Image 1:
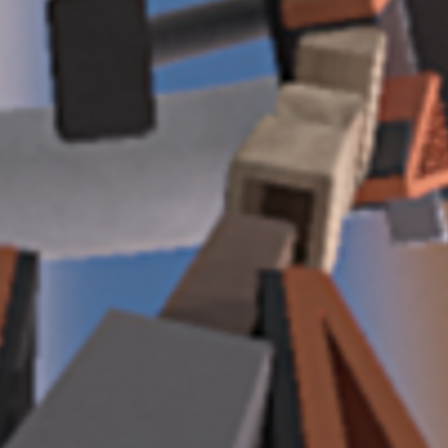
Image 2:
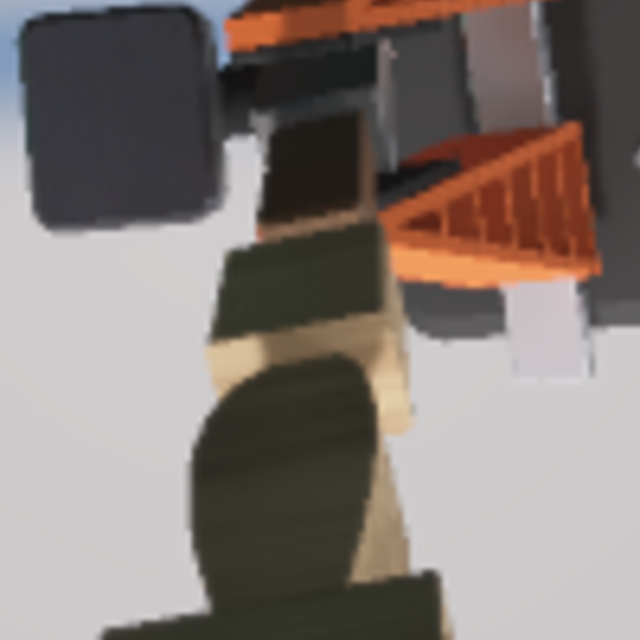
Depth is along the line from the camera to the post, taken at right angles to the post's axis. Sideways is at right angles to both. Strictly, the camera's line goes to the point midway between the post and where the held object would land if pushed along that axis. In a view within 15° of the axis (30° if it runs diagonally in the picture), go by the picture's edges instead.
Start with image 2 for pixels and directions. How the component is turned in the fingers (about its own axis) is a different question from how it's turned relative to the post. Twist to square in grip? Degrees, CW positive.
+18°
